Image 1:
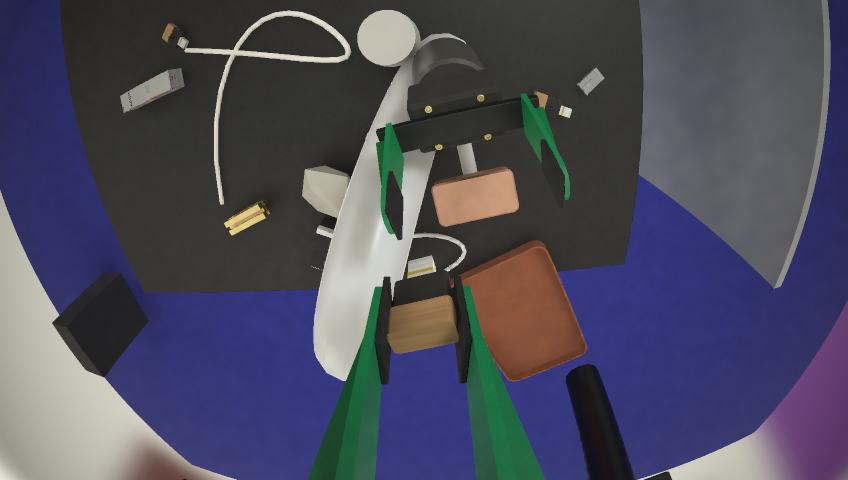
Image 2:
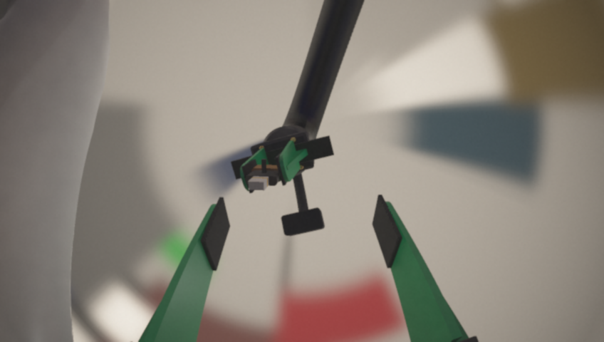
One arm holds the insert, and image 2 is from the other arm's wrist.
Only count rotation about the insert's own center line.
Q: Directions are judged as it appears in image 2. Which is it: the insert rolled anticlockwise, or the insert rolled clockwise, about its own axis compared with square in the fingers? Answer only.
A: clockwise
